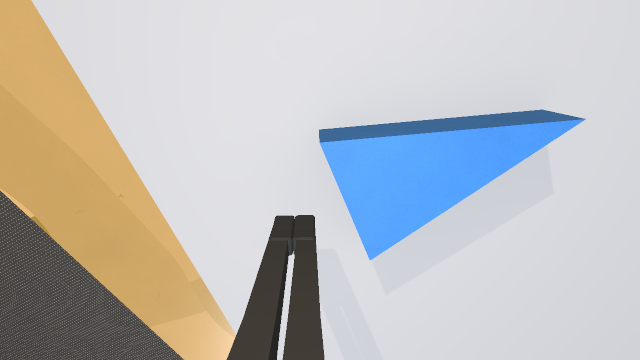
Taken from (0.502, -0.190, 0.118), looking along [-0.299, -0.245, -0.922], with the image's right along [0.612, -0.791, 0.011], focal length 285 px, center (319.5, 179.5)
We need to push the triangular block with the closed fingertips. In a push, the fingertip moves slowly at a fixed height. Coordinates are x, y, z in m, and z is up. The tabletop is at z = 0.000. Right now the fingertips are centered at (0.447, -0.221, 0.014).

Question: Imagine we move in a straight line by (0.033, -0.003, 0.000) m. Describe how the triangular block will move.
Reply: It slides, and turns clockwise by about 15° (seen from above).
